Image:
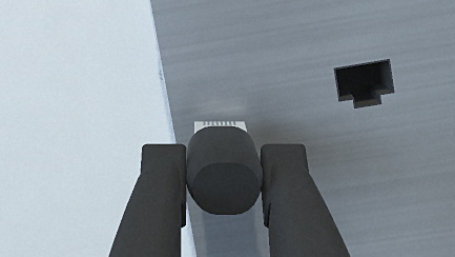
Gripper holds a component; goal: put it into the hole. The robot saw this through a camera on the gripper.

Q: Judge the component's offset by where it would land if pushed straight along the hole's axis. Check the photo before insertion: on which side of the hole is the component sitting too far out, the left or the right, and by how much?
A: The left, 33.8 mm
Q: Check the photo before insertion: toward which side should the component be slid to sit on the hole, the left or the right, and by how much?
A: The right, 33.8 mm
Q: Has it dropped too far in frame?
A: Yes
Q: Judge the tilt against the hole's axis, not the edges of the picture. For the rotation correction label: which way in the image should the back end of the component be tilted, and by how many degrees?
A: Left, 3°
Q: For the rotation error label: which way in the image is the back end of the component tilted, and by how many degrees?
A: Right, 3°
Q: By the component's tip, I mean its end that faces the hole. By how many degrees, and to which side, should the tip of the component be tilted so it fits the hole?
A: 3° to the right
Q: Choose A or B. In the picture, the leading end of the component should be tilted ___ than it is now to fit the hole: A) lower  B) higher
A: A
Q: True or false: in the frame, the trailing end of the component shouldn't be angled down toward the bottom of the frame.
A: True
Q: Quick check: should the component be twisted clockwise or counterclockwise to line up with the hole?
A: counterclockwise
